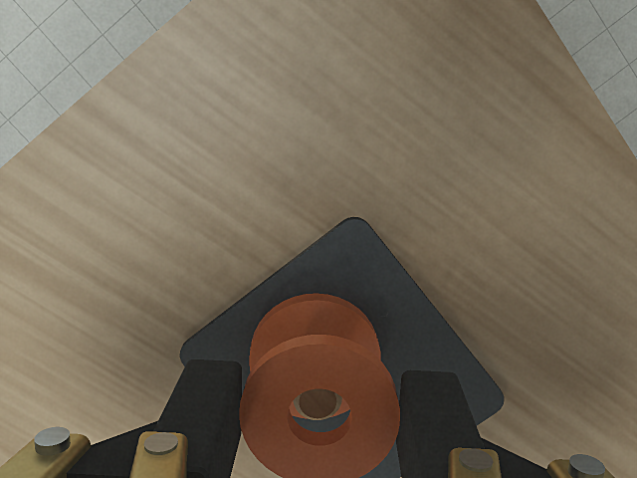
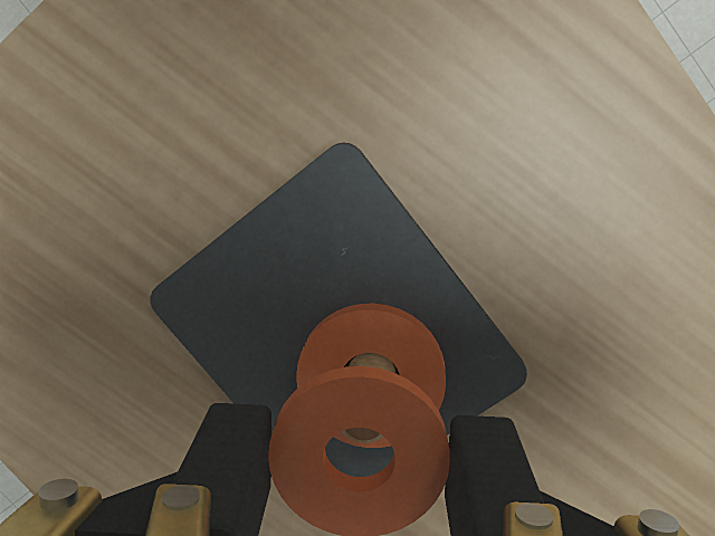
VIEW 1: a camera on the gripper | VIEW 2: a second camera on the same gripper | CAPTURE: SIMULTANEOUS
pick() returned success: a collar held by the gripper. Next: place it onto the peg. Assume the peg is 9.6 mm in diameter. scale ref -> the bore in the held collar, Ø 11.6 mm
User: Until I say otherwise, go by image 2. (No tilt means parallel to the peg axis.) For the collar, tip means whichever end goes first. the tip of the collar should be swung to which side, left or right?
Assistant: right

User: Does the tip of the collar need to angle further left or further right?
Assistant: Further right

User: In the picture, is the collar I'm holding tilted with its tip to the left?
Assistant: Yes

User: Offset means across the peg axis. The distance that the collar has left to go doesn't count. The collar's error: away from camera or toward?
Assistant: Away from the camera.
